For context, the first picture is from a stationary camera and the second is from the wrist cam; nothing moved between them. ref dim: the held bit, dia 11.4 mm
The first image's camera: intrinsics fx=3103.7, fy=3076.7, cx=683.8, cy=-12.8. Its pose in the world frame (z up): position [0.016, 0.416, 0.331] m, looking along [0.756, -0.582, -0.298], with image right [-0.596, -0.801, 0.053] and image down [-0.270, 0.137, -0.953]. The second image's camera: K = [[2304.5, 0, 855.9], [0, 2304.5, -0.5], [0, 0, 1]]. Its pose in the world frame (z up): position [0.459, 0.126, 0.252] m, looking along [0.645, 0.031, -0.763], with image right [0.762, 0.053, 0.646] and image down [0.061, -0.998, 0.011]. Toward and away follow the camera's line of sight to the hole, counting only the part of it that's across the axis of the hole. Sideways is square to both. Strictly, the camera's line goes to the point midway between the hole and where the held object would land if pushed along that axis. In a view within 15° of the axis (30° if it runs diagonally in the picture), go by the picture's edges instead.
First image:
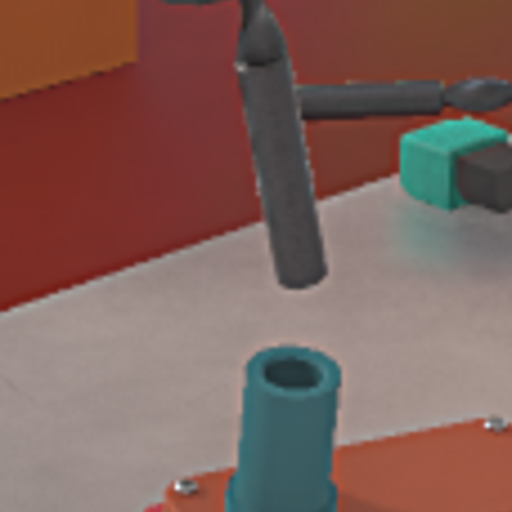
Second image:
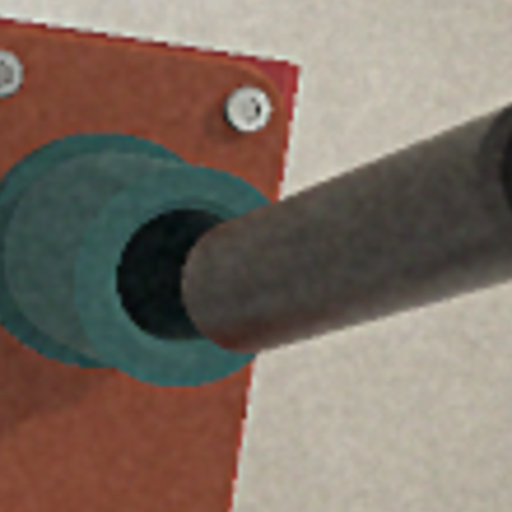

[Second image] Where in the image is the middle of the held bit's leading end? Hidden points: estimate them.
[243, 287]
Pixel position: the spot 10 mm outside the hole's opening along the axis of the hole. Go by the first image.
[297, 332]
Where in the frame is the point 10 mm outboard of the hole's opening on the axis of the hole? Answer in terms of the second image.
[217, 286]
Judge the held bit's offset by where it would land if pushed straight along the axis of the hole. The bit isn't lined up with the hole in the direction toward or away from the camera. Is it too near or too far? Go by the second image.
Too near
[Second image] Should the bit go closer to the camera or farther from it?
Farther
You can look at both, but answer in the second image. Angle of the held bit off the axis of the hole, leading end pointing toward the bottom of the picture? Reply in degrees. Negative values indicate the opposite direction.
13
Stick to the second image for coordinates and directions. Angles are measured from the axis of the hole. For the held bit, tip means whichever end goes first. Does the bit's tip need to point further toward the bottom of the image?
No
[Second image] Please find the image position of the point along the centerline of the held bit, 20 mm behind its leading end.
[340, 253]
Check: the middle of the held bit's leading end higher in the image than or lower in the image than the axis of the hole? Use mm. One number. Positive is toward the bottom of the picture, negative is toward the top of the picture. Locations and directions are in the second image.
-0.6
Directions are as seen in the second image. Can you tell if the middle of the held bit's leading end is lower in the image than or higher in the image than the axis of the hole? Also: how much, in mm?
0.6 mm higher
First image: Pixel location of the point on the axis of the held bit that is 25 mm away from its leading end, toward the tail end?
[284, 180]
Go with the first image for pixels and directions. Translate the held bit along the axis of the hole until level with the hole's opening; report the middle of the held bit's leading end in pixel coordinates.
[293, 377]
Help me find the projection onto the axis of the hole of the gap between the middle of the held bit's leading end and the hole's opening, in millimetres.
25.2
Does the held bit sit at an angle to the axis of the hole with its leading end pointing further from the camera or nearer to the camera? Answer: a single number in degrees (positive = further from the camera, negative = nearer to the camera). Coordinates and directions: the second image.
-1
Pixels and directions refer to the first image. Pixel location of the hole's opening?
[293, 371]
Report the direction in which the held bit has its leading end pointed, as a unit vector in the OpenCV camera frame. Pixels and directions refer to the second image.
[-0.58, 0.23, 0.78]
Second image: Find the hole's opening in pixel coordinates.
[187, 276]
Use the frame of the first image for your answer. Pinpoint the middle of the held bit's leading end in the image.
[302, 278]
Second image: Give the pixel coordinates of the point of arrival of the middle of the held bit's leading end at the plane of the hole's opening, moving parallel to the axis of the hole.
[165, 262]
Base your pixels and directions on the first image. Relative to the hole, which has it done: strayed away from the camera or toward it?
toward
